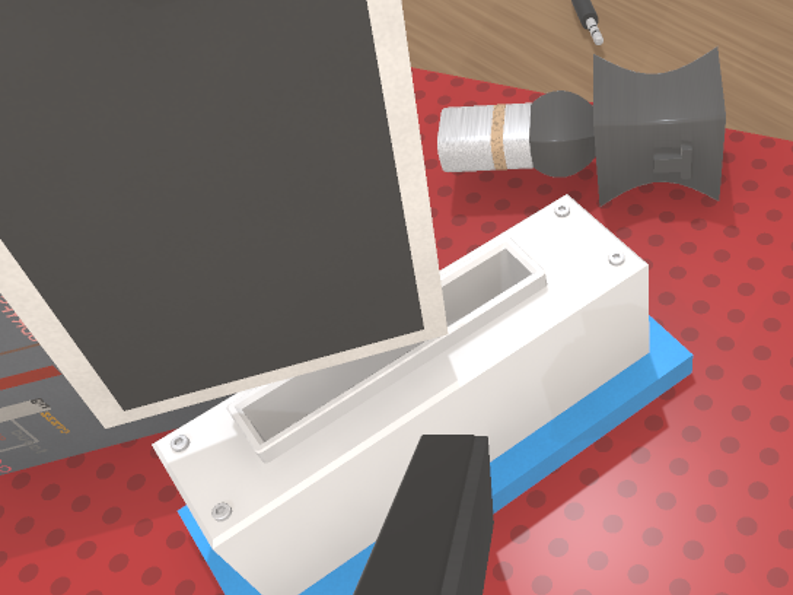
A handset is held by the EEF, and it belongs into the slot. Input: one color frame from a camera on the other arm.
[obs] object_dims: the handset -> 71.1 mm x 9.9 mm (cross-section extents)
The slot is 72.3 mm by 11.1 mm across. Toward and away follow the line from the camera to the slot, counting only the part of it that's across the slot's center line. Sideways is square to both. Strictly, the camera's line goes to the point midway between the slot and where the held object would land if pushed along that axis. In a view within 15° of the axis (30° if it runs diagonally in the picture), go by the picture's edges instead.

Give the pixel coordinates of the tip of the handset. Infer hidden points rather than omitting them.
[281, 365]
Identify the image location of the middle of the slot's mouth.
[391, 336]
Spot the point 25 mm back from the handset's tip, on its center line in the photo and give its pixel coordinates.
[248, 285]
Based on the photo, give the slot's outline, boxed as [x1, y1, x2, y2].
[239, 245, 531, 439]
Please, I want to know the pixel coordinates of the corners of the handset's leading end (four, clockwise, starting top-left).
[110, 397], [432, 311], [441, 335], [114, 425]
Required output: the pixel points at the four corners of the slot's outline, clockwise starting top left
[239, 406], [505, 245], [531, 270], [261, 439]
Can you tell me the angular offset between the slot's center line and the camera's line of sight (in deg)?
41.2°
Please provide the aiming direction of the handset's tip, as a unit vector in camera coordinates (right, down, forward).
[-0.04, 0.55, 0.83]
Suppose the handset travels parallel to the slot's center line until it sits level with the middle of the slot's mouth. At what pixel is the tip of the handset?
[296, 389]
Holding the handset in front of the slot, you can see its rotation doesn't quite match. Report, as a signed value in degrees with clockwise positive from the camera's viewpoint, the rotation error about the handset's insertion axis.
+15.9 degrees
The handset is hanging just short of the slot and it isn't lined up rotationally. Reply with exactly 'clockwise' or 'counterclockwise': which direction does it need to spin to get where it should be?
counterclockwise
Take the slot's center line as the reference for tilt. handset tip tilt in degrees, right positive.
-6.5
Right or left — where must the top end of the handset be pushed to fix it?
It must be pushed to the left.
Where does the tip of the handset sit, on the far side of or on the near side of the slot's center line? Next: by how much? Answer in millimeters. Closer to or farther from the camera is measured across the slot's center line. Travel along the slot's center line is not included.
Near side, 2.2 mm
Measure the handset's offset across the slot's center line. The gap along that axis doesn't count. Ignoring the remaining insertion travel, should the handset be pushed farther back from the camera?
Yes.
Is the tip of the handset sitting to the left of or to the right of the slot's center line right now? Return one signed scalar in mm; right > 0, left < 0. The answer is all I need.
-24.0
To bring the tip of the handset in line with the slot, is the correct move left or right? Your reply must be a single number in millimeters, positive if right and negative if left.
24.0
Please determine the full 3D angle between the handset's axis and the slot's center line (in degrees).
6.8°
